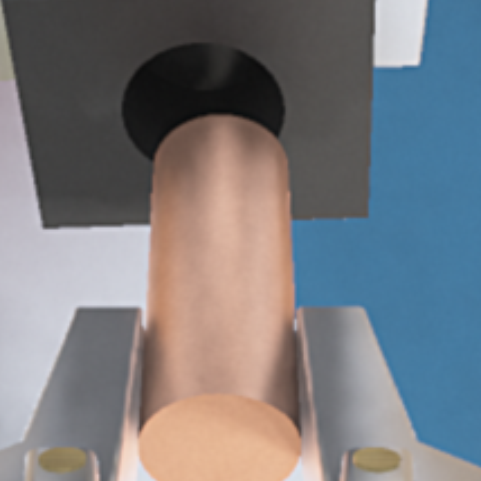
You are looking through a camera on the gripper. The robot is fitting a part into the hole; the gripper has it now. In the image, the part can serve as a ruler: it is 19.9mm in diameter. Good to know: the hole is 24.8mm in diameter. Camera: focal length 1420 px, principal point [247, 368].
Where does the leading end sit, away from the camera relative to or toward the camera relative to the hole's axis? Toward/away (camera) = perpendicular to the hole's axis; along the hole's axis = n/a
away
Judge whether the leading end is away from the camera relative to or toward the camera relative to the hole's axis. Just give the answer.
away
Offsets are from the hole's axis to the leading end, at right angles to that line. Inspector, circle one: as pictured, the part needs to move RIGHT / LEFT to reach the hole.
Left
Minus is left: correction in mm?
-3 mm
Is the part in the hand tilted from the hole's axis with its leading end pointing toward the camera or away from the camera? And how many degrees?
0°
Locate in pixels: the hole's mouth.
[203, 112]
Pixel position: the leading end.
[221, 170]
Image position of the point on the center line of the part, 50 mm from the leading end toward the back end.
[219, 423]
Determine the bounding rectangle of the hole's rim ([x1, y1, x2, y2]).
[121, 42, 284, 176]
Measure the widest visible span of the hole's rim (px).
164 px
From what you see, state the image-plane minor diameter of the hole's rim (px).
134 px
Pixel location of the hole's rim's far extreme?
[203, 177]
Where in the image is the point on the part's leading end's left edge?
[153, 170]
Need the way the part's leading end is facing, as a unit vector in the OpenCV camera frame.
[-0.01, -0.72, 0.70]
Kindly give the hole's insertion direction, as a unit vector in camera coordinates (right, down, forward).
[-0.01, -0.72, 0.69]
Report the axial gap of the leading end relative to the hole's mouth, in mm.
11 mm
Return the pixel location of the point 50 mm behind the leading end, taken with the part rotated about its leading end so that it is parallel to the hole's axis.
[220, 425]
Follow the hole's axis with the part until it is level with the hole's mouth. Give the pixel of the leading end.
[221, 127]
